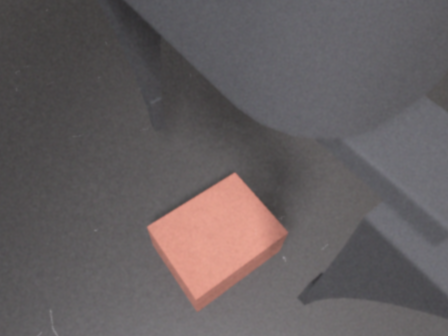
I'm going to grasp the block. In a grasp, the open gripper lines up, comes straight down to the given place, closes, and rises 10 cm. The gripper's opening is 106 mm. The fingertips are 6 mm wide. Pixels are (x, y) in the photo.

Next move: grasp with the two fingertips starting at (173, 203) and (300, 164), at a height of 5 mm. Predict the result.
The fingers miss it, and close on air.
